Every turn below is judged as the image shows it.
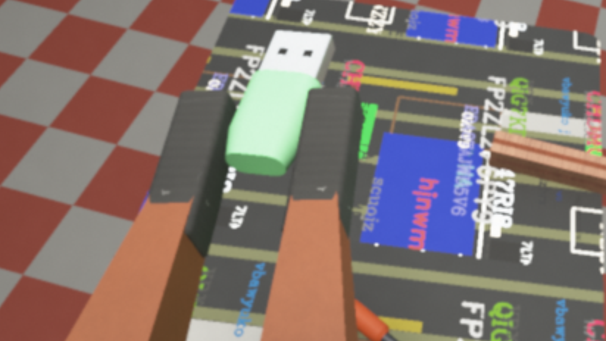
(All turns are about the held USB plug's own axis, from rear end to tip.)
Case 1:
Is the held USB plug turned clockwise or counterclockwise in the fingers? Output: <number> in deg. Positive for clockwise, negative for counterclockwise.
0
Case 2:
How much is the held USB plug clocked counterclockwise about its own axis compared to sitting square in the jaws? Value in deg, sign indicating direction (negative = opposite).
0
